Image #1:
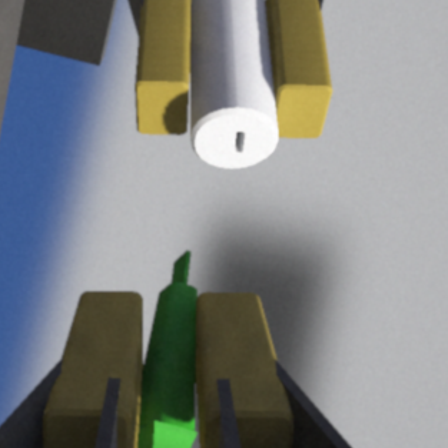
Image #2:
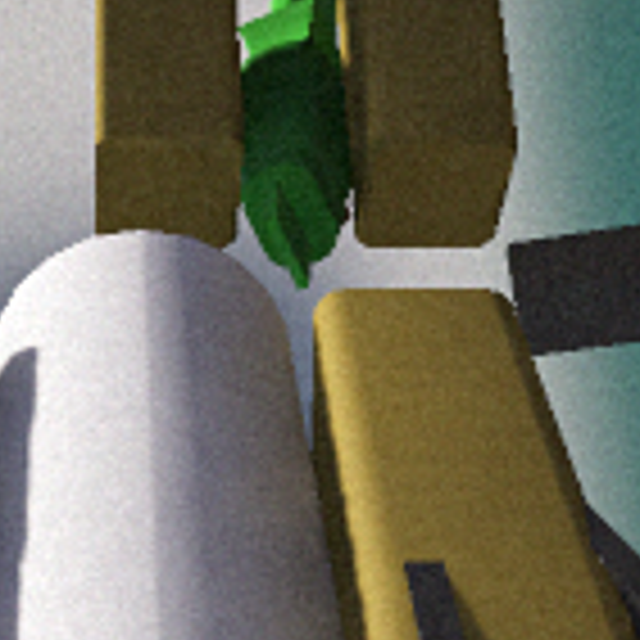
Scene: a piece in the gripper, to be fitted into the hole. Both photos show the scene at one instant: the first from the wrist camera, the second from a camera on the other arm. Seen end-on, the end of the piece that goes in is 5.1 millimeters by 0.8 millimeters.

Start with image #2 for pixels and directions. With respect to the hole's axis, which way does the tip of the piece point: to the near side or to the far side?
Near side

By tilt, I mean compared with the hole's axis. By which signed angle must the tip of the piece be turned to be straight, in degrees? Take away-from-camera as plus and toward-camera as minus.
+1.7°

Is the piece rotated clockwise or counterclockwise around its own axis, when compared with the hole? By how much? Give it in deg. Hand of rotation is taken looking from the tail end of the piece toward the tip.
Clockwise, 25.7°

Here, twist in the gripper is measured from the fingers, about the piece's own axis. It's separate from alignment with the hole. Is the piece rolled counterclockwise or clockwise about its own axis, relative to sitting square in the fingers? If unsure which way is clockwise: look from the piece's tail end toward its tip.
Clockwise

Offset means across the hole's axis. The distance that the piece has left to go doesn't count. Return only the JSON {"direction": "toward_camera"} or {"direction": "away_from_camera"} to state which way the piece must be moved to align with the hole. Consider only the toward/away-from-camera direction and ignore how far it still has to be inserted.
{"direction": "toward_camera"}

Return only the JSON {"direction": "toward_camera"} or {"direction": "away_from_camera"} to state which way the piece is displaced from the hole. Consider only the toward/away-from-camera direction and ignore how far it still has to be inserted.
{"direction": "away_from_camera"}

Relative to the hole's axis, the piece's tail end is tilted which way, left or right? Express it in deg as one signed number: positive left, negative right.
-5.7

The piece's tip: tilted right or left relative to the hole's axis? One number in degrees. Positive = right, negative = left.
-5.7

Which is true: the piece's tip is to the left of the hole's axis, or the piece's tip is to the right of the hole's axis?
Right

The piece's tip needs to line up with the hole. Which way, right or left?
Left

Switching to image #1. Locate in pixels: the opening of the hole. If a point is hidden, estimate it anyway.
x=239, y=143

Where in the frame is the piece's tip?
x=182, y=256

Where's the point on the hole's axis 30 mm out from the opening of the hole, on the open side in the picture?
x=247, y=292

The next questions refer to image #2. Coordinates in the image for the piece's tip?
x=286, y=254

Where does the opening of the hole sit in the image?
x=124, y=373

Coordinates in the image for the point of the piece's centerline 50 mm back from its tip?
x=304, y=34

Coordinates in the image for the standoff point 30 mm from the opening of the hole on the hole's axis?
x=120, y=173

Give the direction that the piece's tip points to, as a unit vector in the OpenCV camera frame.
[-0.08, 0.26, -0.96]

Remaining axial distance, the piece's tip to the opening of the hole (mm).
22 mm

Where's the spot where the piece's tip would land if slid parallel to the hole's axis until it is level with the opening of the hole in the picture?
x=318, y=415

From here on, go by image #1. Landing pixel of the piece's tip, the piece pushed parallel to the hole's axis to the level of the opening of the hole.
x=182, y=151

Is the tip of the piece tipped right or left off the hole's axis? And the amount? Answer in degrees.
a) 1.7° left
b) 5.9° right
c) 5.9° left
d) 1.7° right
b
